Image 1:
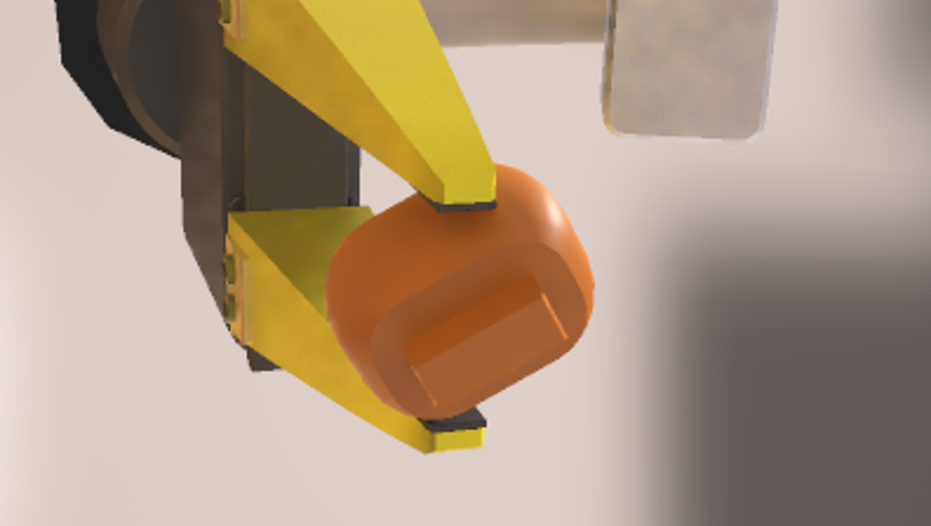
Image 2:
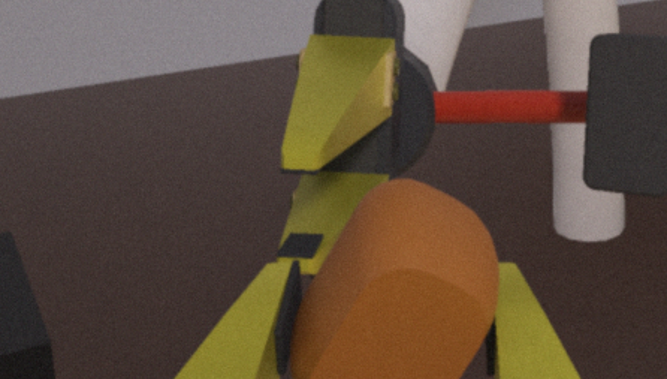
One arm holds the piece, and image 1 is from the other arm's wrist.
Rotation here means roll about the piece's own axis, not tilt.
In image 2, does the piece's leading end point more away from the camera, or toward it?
Away
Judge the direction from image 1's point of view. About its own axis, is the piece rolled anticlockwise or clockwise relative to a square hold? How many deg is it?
Anticlockwise, 30.2°
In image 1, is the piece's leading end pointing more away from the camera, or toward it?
Toward
